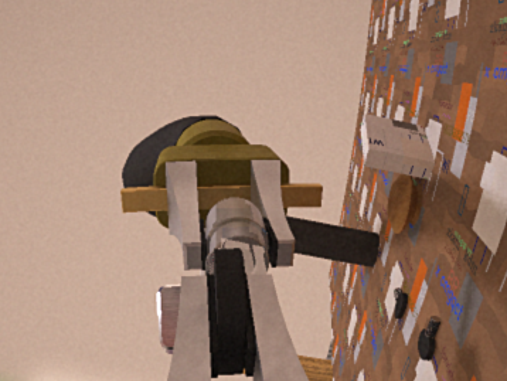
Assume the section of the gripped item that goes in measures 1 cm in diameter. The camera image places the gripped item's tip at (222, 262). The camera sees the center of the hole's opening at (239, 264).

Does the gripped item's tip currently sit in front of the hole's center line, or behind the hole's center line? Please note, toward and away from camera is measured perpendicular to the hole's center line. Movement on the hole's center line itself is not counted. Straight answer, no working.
In front

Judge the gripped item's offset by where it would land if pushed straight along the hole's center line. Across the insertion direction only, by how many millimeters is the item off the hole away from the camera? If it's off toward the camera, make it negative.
-5.3 mm

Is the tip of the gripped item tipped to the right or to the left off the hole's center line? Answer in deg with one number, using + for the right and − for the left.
-2.0

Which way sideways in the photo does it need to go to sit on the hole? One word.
right

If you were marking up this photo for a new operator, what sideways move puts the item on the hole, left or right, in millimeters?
Right, 5.1 mm

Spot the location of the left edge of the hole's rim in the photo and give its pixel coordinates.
(223, 265)

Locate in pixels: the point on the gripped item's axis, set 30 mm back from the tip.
(229, 321)

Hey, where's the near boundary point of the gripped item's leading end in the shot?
(220, 247)

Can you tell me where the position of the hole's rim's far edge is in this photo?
(240, 278)

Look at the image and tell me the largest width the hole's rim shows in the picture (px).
33 px

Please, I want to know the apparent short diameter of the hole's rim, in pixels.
29 px

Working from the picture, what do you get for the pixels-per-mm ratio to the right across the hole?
3.2

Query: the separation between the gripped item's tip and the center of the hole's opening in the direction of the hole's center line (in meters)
0.0084 m

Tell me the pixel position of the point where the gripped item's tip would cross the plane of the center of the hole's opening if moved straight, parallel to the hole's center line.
(221, 250)
